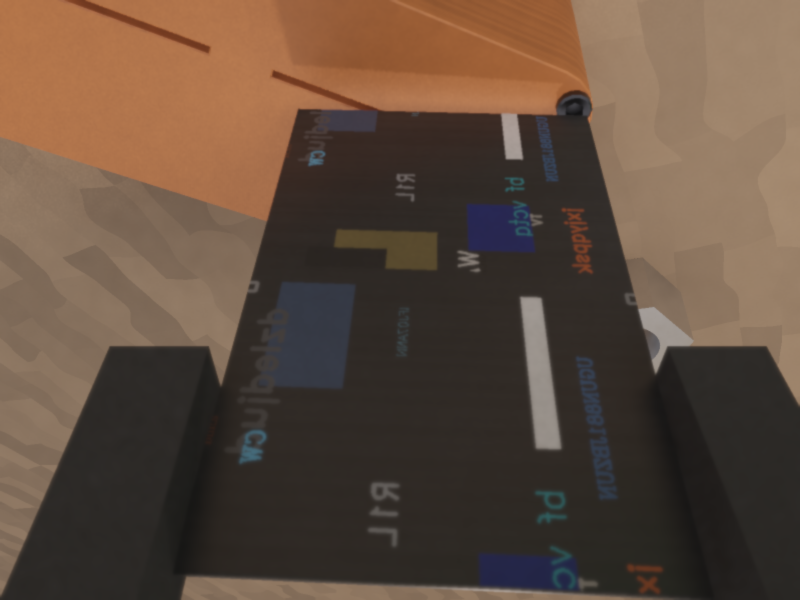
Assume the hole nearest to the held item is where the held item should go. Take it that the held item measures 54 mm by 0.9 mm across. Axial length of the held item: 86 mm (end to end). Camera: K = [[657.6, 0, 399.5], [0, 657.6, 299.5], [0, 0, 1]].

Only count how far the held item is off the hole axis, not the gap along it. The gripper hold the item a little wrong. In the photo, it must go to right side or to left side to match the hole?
Left side

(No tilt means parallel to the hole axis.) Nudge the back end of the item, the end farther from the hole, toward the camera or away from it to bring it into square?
Away from it

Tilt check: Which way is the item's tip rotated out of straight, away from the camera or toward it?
The tip is rotated 2° away from the camera.

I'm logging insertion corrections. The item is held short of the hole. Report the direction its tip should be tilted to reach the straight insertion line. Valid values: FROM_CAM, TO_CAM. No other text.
TO_CAM

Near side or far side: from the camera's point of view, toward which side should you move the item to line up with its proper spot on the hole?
Far side

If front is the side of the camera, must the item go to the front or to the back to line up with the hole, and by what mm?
To the back, 6 mm.

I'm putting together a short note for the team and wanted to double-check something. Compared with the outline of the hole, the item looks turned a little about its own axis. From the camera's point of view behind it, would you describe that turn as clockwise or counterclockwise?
Counterclockwise

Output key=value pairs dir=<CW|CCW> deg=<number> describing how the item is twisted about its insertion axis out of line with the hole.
dir=CCW deg=21
